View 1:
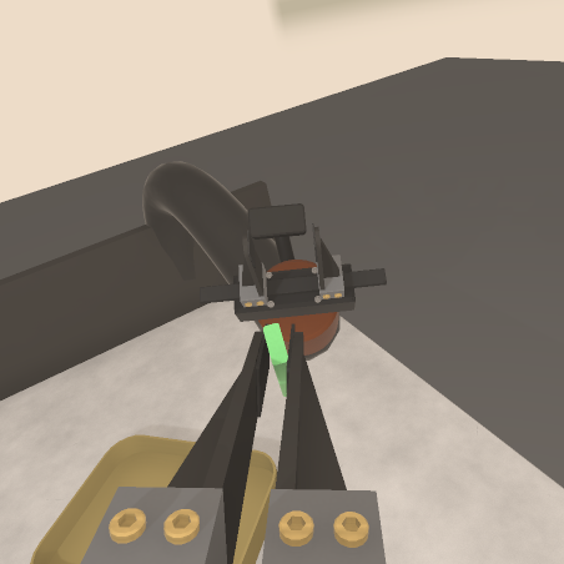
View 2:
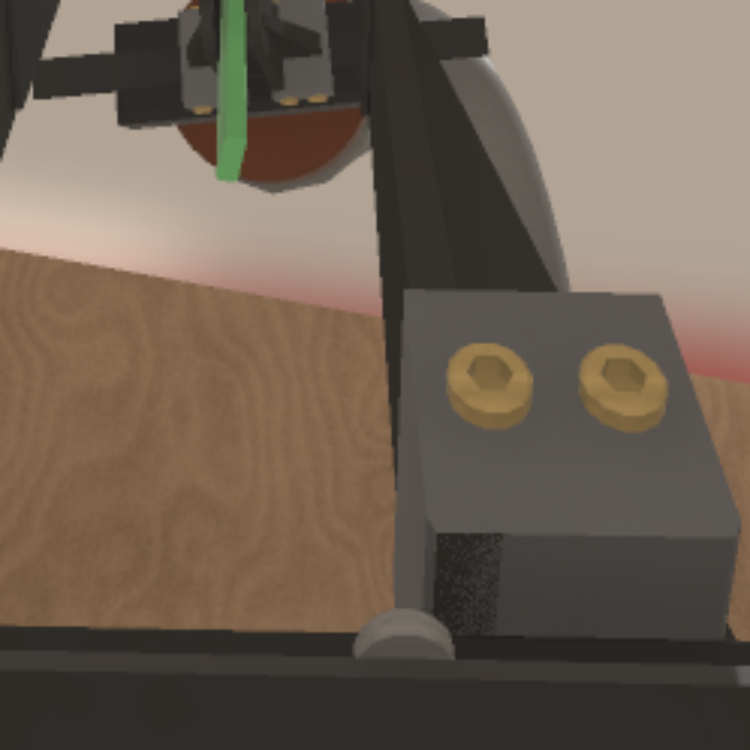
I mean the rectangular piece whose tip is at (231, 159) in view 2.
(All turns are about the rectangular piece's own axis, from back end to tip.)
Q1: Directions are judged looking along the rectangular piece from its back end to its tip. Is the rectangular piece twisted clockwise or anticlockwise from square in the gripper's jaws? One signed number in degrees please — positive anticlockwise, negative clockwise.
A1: 18
